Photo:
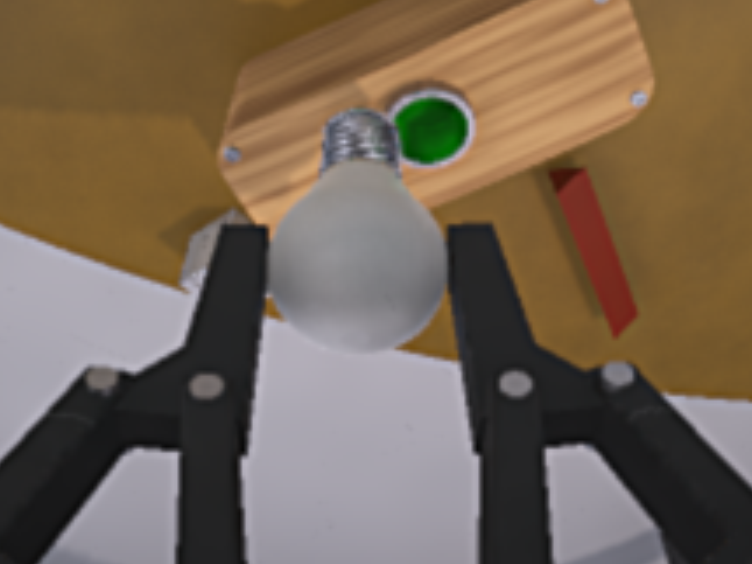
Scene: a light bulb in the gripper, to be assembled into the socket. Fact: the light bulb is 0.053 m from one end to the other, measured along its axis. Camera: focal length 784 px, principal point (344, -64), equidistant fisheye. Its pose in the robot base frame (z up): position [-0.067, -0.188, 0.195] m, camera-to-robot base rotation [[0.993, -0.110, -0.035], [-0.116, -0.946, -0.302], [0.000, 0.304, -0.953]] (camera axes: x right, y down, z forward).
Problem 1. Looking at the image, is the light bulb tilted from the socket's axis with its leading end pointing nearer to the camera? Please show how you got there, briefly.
If it were straight, the light bulb would be seen about 32° from end-on
It's seen about 41° from end-on
Its back end leans 41 - 32 = 9° further from the camera, so its leading end points nearer to the camera
Answer: yes
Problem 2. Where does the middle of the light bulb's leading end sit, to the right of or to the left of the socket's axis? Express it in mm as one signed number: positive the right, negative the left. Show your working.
Leading end at (361, 135), socket at (429, 131)
Gap along the axis ≈ 8.0 mm
Pushed straight in, it lands at (360, 116)
Its miss has a component of 67.0 px to the left
Scale that way ≈ 4.43 px/mm
Offset = 67.0 / 4.43 = 15.1 mm
Answer: -15.1
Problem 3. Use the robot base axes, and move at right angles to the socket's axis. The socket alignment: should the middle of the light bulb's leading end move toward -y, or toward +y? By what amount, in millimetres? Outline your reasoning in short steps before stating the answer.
Move to the right ≈ 15.1 mm, along [1.00, 0.01, 0.00]
Move further from the camera ≈ 6.1 mm, along [0.01, -1.00, 0.00]
y: 15.1 × 0.01 + 6.1 × -1.0 = -5.9 mm
Answer: -y, 5.9 mm
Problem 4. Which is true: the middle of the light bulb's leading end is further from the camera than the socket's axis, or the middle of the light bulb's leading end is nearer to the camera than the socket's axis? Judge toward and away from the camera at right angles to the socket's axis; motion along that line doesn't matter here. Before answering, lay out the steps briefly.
Leading end at (361, 135), socket at (429, 131)
Gap along the axis ≈ 8.0 mm
Pushed straight in, it lands at (360, 116)
Its miss has a component of 22.7 px nearer to the camera
Scale that way ≈ 3.74 px/mm
Offset = 22.7 / 3.74 = 6.1 mm
Answer: nearer
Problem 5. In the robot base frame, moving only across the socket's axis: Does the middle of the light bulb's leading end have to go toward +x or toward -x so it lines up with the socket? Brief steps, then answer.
Move to the right ≈ 15.1 mm, along [1.00, 0.01, 0.00]
Move further from the camera ≈ 6.1 mm, along [0.01, -1.00, 0.00]
x: 15.1 × 1.0 + 6.1 × 0.01 = 15.2 mm
Answer: +x
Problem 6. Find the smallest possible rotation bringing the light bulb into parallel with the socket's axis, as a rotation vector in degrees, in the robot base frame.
[-9, 3, 0]
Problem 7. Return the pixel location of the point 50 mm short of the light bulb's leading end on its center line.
(355, 325)
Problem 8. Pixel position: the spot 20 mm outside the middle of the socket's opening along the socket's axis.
(438, 182)
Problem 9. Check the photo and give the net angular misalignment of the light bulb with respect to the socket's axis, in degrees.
9°
